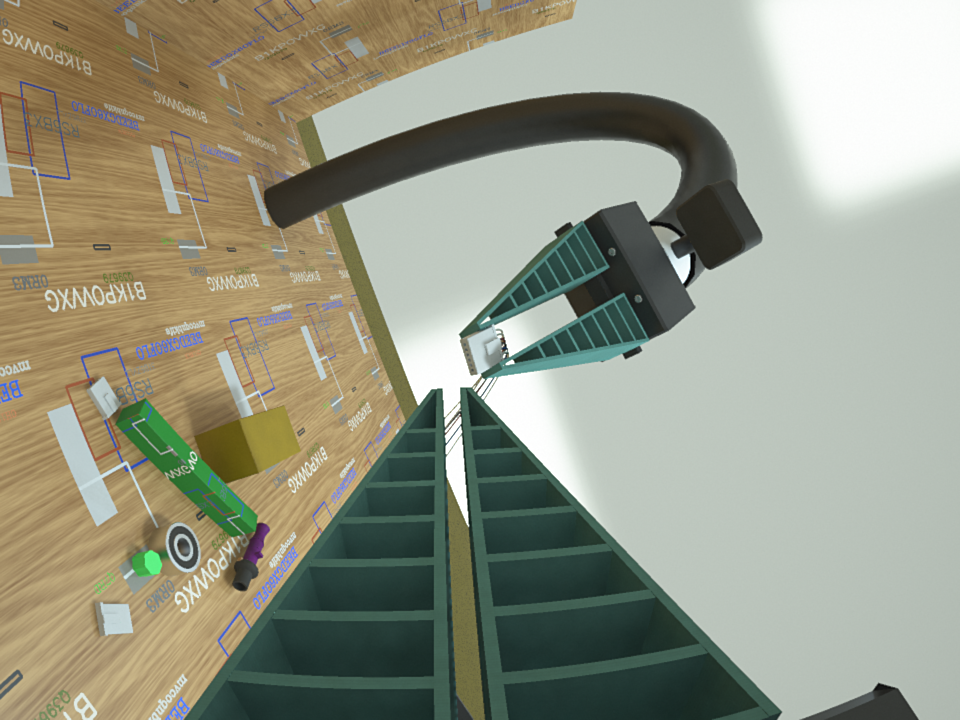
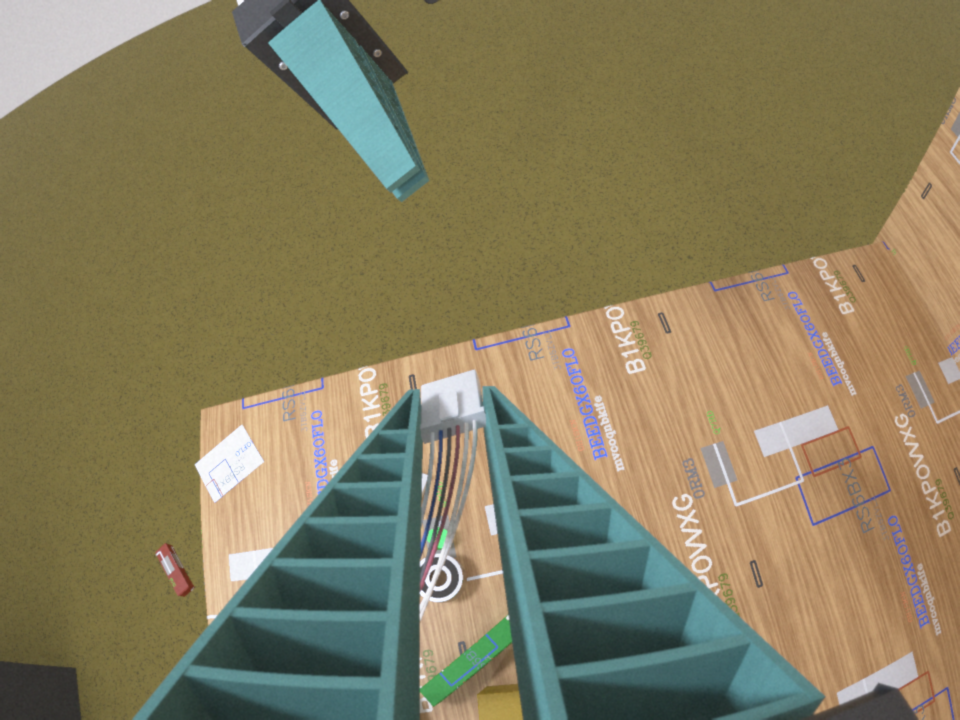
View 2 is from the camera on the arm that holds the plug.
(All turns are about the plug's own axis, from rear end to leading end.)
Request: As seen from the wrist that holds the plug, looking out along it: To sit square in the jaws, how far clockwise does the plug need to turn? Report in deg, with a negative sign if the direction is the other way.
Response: 16
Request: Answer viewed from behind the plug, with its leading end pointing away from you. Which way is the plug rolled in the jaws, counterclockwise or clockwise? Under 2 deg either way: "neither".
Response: counterclockwise
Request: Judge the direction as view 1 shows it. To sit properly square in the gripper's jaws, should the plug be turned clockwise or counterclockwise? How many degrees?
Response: counterclockwise, 16 deg
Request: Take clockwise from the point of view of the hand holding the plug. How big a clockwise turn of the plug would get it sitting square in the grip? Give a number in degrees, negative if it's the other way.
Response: 16
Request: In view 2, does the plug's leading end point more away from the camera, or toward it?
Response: away
